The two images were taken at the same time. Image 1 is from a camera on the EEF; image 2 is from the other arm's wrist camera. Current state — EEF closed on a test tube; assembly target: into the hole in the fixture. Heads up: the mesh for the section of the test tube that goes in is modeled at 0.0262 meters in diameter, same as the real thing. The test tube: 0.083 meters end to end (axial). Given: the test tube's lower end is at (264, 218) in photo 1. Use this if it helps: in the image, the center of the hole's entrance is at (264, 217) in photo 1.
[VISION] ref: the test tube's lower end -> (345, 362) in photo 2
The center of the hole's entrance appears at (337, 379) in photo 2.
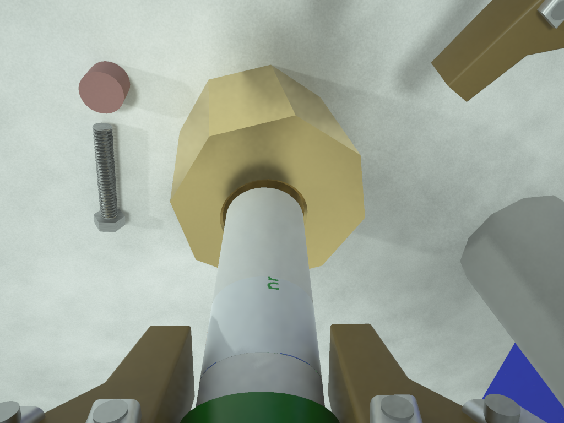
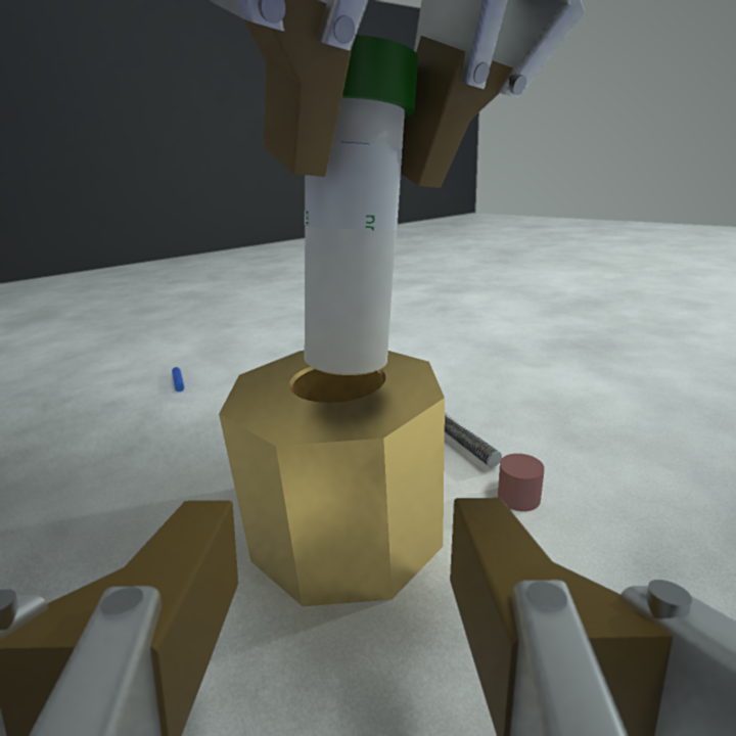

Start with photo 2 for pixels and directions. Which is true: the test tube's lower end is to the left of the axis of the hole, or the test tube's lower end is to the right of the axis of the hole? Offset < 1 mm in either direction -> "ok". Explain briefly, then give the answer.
Tip at (345, 362), hole at (337, 379)
Gap along the axis ≈ 7.7 mm
Pushed straight in, it lands at (347, 383)
Its miss has a component of 9.7 px to the right
Scale that way ≈ 3.05 px/mm
Offset = 9.7 / 3.05 = 3.2 mm
Answer: right

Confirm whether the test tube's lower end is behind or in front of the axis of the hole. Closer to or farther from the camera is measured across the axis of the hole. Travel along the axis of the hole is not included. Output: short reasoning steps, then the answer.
Photo 2: tip at (345, 362), hole at (337, 379)
Photo 1: tip at (264, 218), hole at (264, 217)
Let g be the gap along the axis, d the offset away from photo 2's camera, and s the offset to the right in photo 2
s ≈ 3.2 mm
In photo 2 it looks 5.3 mm out along the axis: 0.91 g + 0.42 d = 5.3
In photo 1 it looks 0.1 mm across the axis (right is positive): -0.63 d - 0.77 s = 0.1
Solving: g = 7.7 mm, d = -4.1 mm
Answer: in front

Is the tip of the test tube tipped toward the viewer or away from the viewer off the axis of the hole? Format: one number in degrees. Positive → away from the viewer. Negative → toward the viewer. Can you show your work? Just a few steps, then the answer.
If it were straight, the test tube would be seen about 67° from end-on
It's seen about 71° from end-on
Its tail end leans 71 - 67 = 4° away from the viewer, so its tip points toward the viewer
Answer: -4

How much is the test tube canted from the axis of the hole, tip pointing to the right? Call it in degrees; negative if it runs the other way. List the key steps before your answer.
Tip at (345, 362)
50 mm back along its center line: (352, 194)
If it were straight, that would be at (331, 194)
The difference has a component of 20.8 px to the right
At about 3.6 px/mm, that's 20.8 / 3.6 = 5.8 mm
Its tail end leans asin(5.8 / 50) = 7° that way, so its tip points to the left
Answer: -7

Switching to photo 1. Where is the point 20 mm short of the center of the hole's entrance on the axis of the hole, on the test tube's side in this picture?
(271, 253)

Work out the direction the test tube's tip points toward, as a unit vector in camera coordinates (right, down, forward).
[-0.02, -0.58, 0.82]

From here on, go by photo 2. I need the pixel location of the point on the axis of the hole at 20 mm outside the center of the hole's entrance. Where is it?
(332, 322)

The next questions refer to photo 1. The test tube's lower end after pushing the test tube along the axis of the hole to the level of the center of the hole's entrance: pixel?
(262, 206)

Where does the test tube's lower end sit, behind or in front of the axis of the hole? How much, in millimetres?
in front, 5.1 mm
